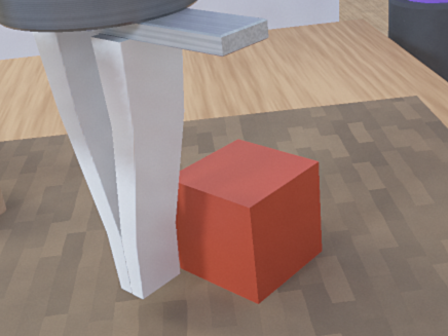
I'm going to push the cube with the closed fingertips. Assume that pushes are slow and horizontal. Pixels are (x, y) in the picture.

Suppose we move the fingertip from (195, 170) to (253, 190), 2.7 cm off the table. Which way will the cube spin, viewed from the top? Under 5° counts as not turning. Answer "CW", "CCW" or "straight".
CW
